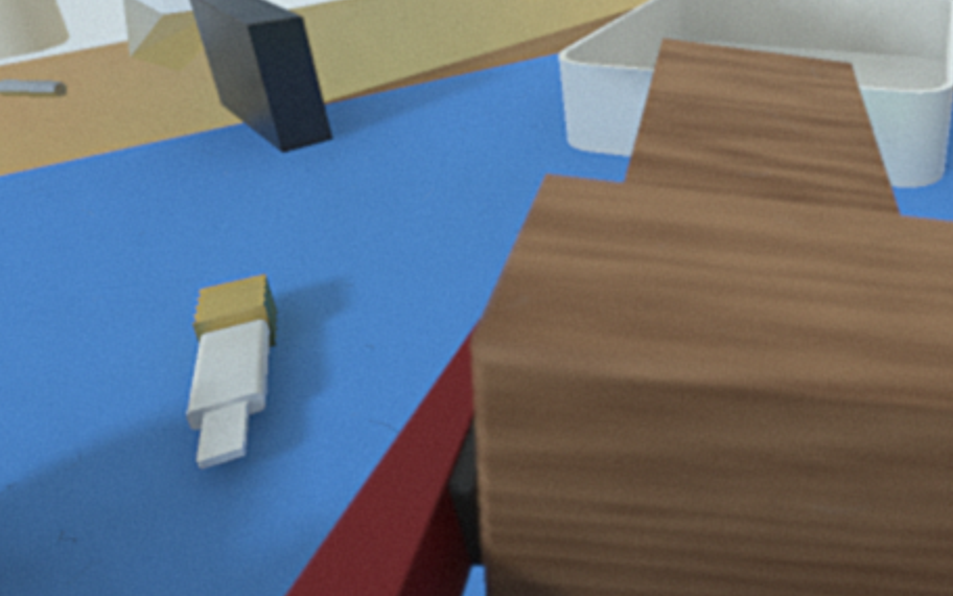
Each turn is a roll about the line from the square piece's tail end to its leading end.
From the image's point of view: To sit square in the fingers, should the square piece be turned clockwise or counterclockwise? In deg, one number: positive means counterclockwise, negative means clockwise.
7.9
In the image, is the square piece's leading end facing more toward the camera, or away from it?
away
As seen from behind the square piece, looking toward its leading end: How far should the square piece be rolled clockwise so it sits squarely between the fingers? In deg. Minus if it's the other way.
-7.9
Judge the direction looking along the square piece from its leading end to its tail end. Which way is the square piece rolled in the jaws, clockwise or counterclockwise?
counterclockwise
